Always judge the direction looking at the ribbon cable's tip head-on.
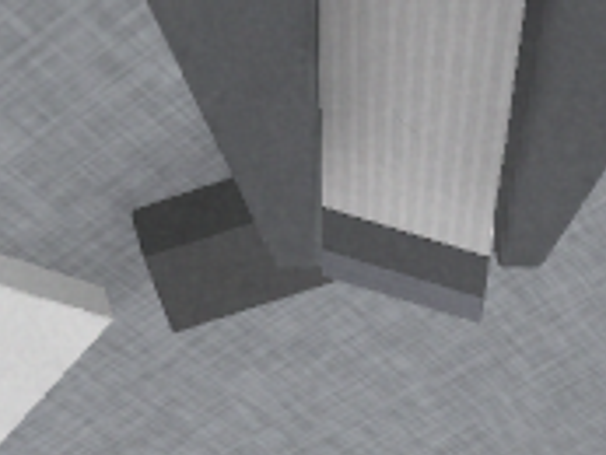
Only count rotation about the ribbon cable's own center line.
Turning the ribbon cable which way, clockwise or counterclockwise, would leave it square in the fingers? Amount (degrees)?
Clockwise, 19 degrees

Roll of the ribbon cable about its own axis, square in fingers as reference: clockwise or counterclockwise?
Counterclockwise
